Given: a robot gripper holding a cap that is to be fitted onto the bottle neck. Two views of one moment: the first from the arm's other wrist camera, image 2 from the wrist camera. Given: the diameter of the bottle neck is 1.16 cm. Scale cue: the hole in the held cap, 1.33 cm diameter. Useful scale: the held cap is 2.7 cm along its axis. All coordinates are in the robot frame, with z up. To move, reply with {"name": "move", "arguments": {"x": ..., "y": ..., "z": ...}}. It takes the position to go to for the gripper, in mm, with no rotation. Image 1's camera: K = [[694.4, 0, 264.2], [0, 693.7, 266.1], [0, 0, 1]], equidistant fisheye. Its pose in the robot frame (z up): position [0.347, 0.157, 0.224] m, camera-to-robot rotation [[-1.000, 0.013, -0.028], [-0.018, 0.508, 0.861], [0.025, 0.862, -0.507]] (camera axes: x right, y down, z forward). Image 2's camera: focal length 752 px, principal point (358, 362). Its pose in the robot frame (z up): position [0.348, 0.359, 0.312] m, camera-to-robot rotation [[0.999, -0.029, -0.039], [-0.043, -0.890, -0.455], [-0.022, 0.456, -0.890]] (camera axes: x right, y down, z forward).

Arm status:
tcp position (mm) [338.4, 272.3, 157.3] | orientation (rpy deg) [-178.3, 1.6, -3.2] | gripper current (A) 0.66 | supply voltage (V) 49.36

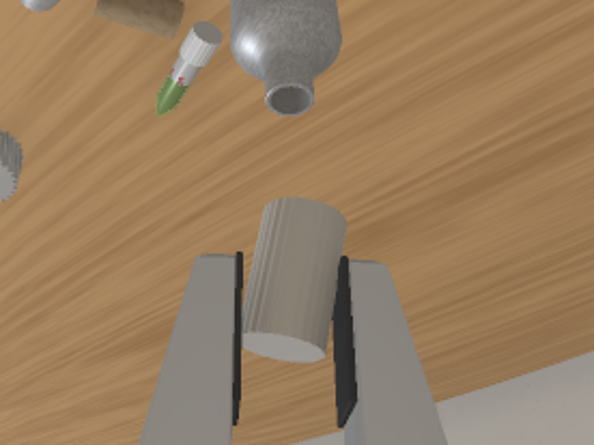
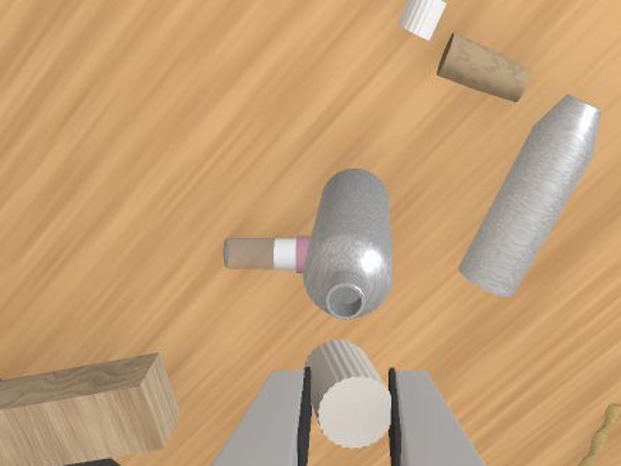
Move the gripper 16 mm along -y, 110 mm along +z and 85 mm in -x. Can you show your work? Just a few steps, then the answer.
Now at [338.4, 272.3, 157.3]
Move by [-85.0, -16.0, 110.0]
x: 338.4 - 85.0 = 253.4
y: 272.3 - 16.0 = 256.3
z: 157.3 + 110.0 = 267.3
So: {"name": "move", "arguments": {"x": 253.4, "y": 256.3, "z": 267.3}}
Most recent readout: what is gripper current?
0.66 A
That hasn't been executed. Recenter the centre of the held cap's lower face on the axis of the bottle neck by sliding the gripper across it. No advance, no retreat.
{"name": "move", "arguments": {"x": 339.5, "y": 276.1, "z": 157.3}}
